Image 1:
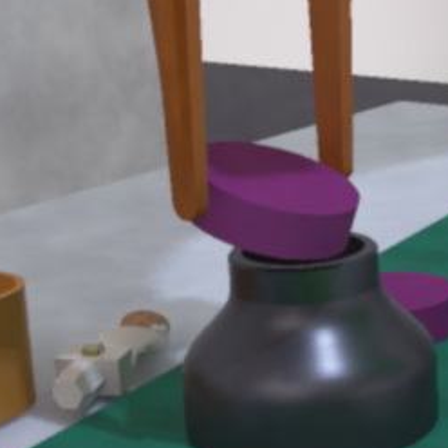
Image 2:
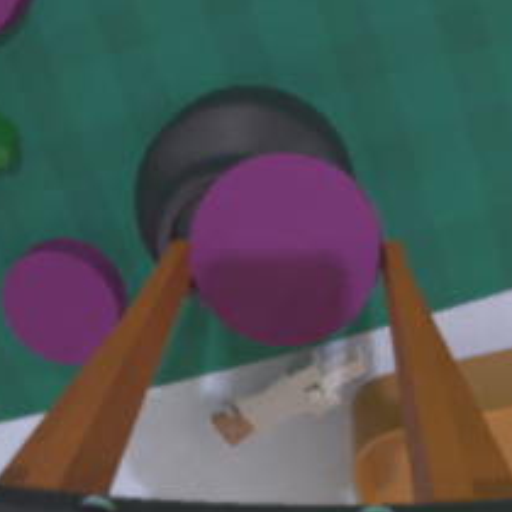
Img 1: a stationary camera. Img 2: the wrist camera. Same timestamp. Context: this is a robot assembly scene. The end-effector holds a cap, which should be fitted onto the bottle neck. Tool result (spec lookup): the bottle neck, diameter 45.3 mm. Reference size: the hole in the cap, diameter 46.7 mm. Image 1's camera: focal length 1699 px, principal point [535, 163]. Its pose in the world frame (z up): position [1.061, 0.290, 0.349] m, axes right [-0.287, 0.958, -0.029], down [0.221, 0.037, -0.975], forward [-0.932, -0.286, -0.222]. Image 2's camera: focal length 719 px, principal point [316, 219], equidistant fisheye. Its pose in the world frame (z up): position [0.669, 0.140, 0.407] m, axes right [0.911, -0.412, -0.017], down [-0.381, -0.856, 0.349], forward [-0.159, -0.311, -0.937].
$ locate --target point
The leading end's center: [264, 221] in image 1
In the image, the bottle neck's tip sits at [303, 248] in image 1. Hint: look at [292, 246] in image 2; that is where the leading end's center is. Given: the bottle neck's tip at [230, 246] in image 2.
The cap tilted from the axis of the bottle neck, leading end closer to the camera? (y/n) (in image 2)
no

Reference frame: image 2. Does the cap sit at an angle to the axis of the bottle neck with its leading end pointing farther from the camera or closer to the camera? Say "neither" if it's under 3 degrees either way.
farther

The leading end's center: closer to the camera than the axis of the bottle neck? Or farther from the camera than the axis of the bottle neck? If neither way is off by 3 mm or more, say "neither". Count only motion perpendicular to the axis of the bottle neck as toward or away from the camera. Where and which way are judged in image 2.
closer

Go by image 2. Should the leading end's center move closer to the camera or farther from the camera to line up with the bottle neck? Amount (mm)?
farther, 10.2 mm

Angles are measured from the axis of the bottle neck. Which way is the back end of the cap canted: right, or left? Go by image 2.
It's canted left.

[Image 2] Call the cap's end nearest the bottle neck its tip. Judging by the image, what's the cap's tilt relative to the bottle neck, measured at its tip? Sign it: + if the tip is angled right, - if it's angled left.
12°

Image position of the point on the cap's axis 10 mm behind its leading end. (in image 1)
[272, 190]

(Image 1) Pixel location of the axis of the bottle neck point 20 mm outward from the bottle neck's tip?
[299, 183]

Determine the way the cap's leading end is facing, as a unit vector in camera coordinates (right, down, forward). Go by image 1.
[-0.30, 0.91, 0.29]

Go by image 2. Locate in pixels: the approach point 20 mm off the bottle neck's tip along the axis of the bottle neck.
[221, 275]

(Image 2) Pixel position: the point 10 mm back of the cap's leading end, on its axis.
[284, 249]

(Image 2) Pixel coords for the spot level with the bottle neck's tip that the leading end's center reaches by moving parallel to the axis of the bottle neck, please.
[294, 228]

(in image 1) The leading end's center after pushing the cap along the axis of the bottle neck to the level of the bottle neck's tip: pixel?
[267, 265]

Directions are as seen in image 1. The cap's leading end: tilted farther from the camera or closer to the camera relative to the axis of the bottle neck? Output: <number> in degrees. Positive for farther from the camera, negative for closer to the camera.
8

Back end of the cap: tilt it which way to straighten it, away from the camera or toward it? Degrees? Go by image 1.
Away from the camera, 8°

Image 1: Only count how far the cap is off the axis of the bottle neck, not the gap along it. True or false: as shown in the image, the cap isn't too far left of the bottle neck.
False

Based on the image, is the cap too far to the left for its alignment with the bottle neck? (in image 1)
Yes
